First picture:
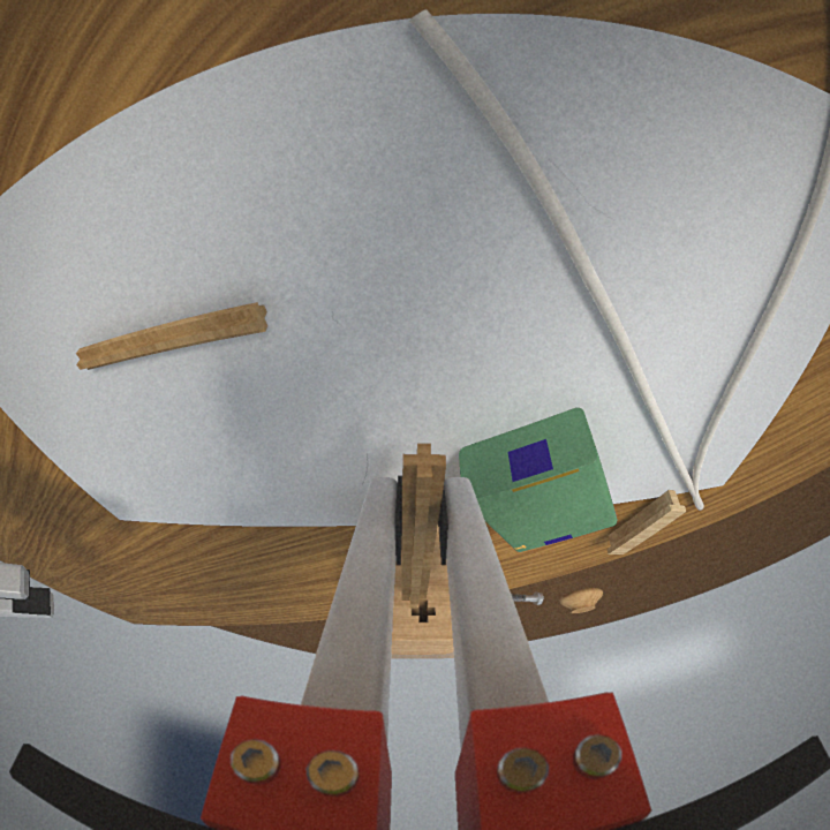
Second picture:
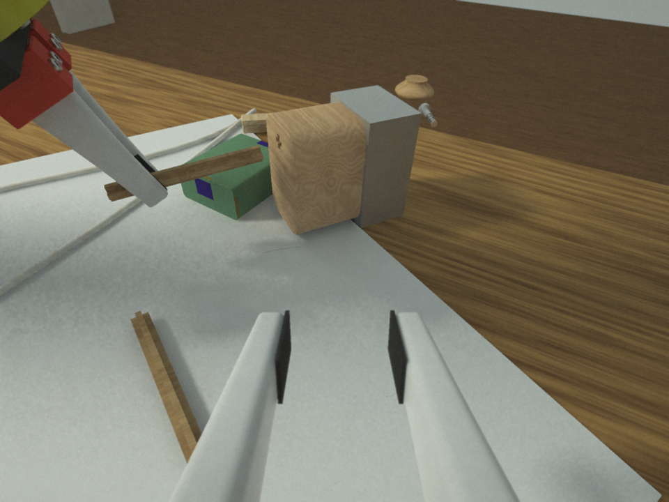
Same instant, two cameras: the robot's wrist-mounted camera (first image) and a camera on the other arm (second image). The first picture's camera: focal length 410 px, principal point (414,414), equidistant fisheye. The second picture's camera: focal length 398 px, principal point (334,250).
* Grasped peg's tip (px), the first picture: (413,597)
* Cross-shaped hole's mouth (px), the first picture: (423,611)
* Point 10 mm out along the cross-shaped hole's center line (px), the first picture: (424,604)
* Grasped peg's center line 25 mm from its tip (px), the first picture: (416,569)
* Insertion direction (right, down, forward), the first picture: [0.00, 0.65, 0.76]
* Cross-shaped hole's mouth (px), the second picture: (278,142)
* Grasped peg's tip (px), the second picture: (260,153)
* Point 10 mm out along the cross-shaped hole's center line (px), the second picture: (261,145)
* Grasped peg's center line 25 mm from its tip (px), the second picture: (215,165)
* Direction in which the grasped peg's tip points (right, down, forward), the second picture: [0.90, -0.32, 0.28]
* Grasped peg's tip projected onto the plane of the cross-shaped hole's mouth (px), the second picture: (281,148)
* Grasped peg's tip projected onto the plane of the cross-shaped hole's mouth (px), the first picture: (413,605)

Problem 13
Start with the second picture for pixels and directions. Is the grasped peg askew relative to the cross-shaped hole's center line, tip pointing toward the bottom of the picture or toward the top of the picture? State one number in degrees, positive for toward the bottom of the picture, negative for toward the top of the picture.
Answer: -3.0

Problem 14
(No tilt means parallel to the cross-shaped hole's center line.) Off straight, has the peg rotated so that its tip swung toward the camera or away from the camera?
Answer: Toward the camera

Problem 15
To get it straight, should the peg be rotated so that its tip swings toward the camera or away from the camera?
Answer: Away from the camera

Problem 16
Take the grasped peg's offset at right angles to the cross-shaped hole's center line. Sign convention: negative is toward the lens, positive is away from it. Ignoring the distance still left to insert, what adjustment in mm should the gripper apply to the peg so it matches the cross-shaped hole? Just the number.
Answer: 2

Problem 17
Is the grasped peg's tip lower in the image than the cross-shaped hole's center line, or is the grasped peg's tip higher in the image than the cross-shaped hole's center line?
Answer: Lower

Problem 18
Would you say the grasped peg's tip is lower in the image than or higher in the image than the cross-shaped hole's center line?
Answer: Lower
